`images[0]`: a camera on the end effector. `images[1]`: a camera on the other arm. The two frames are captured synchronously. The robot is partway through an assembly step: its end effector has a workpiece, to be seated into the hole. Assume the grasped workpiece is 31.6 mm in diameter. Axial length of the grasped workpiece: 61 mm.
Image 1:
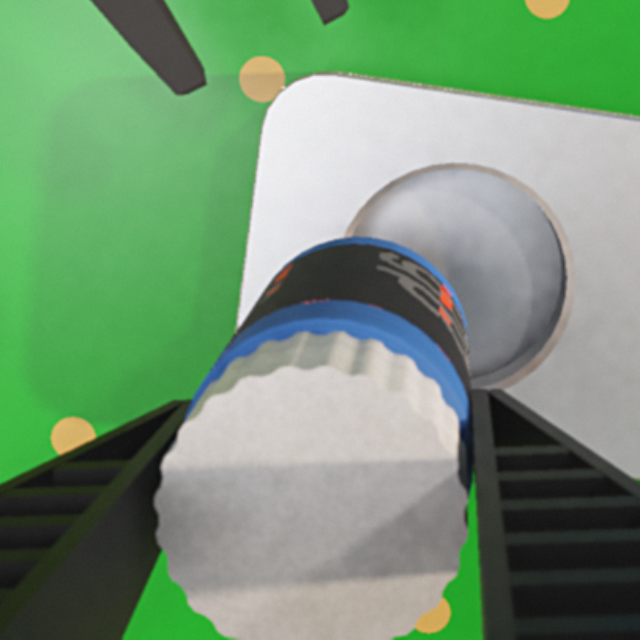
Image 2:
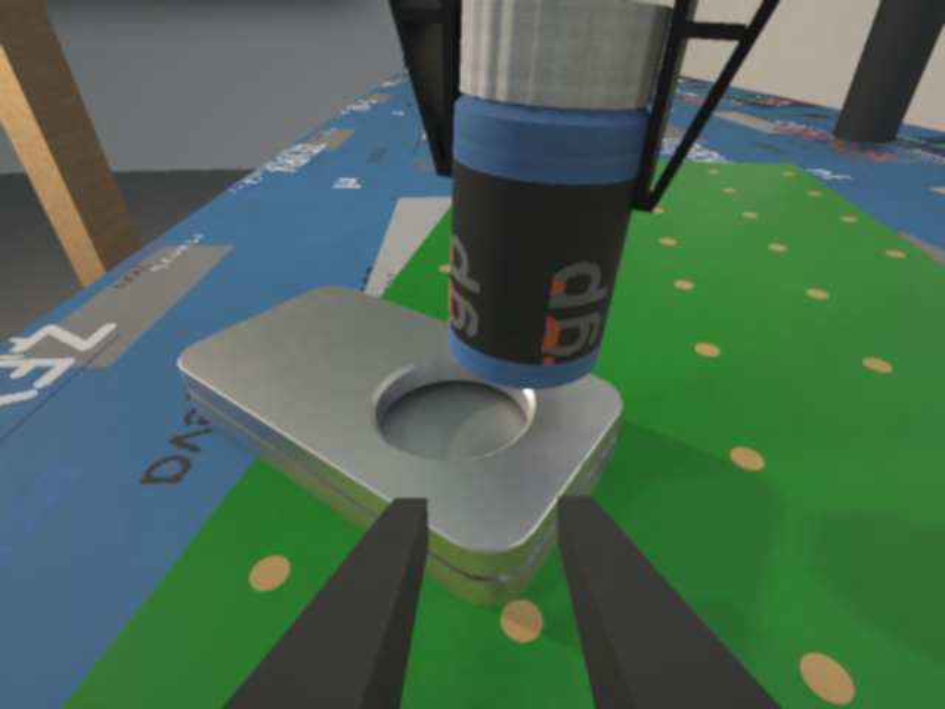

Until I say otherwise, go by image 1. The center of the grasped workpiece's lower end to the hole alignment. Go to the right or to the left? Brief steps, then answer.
Leading end at [360, 339], hole at [455, 283]
Gap along the axis ≈ 15.6 mm
Pushed straight in, it lands at [362, 314]
Its miss has a component of 93.0 px to the left
Scale that way ≈ 6.24 px/mm
Offset = 93.0 / 6.24 = 14.9 mm
So: Right
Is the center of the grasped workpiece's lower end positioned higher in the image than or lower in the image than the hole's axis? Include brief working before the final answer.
Leading end at [360, 339], hole at [455, 283]
Gap along the axis ≈ 15.6 mm
Pushed straight in, it lands at [362, 314]
Its miss has a component of 30.3 px toward the bottom of the picture
Scale that way ≈ 6.12 px/mm
Offset = 30.3 / 6.12 = 5.0 mm
So: Lower
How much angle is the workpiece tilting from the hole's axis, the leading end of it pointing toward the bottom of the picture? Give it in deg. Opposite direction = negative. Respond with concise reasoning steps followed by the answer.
Leading end at [360, 339]
50 mm back along its center line: [323, 473]
If it were straight, that would be at [351, 460]
The difference has a component of 12.1 px toward the bottom of the picture
At about 9.19 px/mm, that's 12.1 / 9.19 = 1.3 mm
Its tail end leans asin(1.3 / 50) = 1° that way, so its leading end points toward the top of the picture
So: -1
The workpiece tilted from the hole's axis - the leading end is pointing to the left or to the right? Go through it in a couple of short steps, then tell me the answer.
Leading end at [360, 339]
50 mm back along its center line: [323, 473]
If it were straight, that would be at [351, 460]
The difference has a component of 27.5 px to the left
At about 9.61 px/mm, that's 27.5 / 9.61 = 2.9 mm
Its tail end leans asin(2.9 / 50) = 3° that way, so its leading end points to the right
So: Right
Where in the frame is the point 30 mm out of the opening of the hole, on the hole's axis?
[468, 329]
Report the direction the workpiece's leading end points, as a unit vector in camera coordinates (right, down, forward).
[0.00, -0.17, 0.99]
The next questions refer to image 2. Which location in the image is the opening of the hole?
[452, 401]
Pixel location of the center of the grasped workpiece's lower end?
[522, 350]
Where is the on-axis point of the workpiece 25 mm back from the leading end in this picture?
[536, 238]
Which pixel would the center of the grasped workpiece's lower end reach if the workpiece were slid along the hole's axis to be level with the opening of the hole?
[519, 407]
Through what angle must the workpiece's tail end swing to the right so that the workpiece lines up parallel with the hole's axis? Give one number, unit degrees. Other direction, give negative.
-4
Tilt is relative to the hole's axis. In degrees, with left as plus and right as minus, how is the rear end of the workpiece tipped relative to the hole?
-4°
